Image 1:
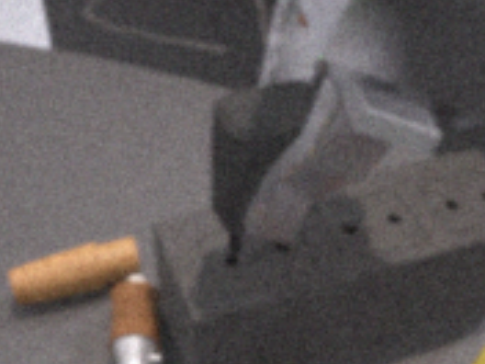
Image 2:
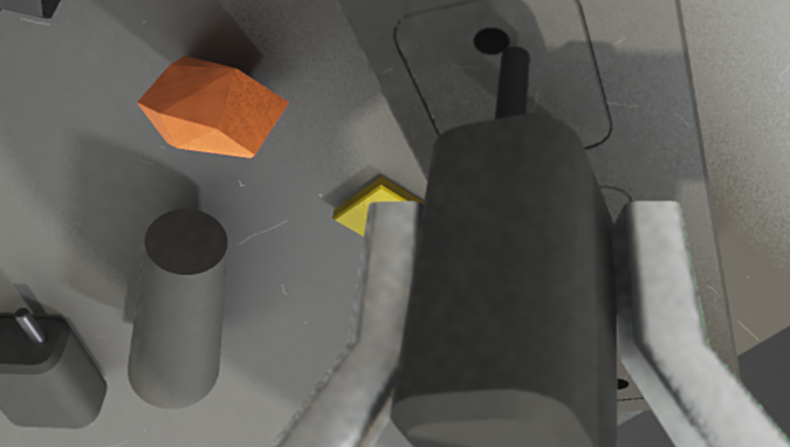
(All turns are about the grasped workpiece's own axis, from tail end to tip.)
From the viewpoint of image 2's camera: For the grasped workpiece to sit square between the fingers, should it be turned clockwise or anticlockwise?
Clockwise
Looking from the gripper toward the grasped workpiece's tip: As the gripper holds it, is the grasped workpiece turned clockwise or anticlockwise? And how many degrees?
Anticlockwise, 21 degrees
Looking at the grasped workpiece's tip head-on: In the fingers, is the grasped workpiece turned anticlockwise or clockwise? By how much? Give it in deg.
Clockwise, 21 degrees
